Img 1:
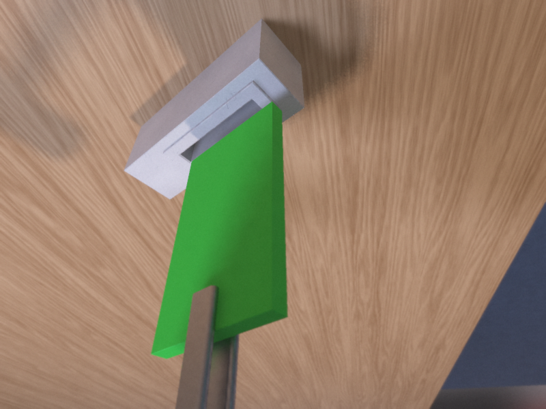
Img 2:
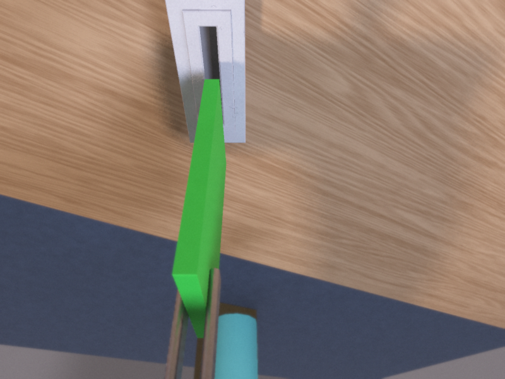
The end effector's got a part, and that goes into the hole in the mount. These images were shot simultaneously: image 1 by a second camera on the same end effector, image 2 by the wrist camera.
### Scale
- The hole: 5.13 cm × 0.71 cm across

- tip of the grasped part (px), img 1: (233, 137)
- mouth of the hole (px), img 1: (218, 133)
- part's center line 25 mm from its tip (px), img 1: (229, 178)
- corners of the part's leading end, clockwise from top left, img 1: (191, 161), (272, 100), (281, 110), (201, 168)
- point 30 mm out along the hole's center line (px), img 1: (211, 177)
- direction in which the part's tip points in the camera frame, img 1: [0.00, -0.76, 0.65]
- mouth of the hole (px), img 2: (212, 81)
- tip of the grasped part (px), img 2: (216, 126)
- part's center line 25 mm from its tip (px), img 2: (212, 163)
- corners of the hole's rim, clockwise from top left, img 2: (199, 27), (216, 27), (223, 124), (209, 124)
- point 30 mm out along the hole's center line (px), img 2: (208, 121)
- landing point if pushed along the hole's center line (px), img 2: (218, 106)
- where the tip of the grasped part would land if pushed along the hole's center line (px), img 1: (236, 116)
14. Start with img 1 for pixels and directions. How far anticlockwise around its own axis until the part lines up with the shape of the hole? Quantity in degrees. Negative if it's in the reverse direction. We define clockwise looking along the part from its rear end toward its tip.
0
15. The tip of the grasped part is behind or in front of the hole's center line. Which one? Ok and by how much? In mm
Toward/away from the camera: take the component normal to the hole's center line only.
in front, 12.2 mm
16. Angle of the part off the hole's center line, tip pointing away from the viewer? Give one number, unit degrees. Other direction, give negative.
0
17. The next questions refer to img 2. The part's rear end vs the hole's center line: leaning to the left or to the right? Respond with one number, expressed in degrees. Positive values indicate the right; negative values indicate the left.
-1
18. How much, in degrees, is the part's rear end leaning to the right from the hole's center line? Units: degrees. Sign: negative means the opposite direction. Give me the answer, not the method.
-1
